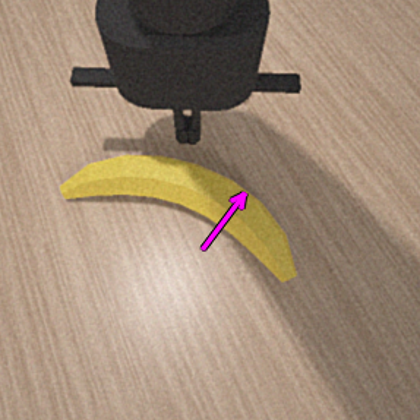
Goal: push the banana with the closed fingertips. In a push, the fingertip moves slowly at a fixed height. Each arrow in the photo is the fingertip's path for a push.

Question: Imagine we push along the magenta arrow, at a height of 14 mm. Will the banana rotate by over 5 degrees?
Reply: Yes
